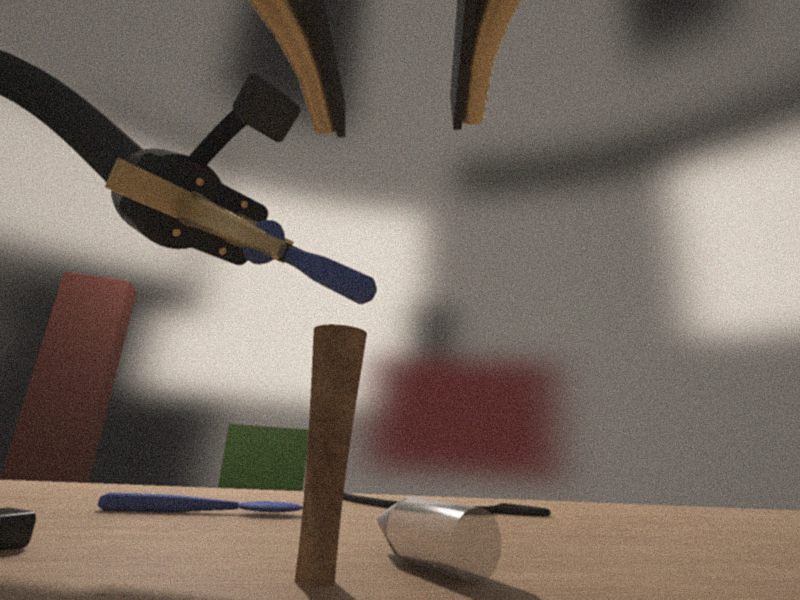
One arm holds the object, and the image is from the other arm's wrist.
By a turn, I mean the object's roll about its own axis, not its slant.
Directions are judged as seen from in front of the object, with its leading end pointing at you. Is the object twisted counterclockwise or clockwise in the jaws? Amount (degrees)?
5° clockwise
